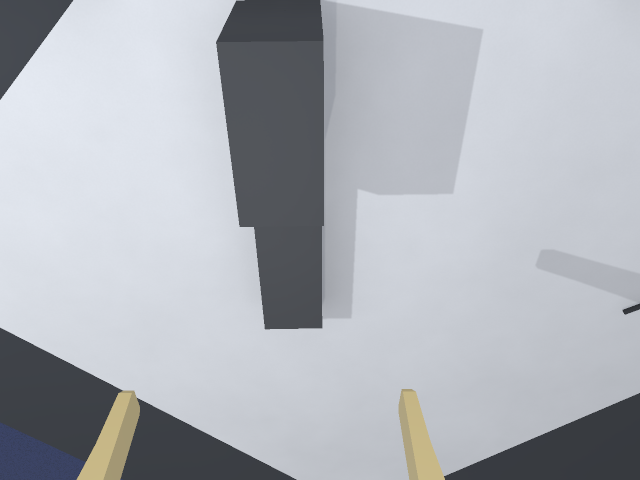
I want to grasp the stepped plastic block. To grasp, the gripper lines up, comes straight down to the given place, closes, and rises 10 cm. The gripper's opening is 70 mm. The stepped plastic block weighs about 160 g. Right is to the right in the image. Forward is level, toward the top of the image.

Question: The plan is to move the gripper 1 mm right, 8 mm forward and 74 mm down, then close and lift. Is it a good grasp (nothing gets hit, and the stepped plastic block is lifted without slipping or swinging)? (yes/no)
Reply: no

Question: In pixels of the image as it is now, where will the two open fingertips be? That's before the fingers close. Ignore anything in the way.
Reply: [188, 216] and [375, 217]

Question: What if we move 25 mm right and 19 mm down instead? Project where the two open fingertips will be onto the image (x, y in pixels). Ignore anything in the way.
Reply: [240, 342] and [474, 342]

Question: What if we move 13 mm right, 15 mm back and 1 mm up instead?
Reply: [195, 432] and [441, 430]

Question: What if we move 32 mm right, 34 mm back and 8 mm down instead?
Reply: [267, 439] and [484, 438]

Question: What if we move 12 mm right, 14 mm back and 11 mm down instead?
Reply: [199, 395] and [431, 394]

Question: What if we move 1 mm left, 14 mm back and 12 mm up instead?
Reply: [131, 470] and [396, 468]
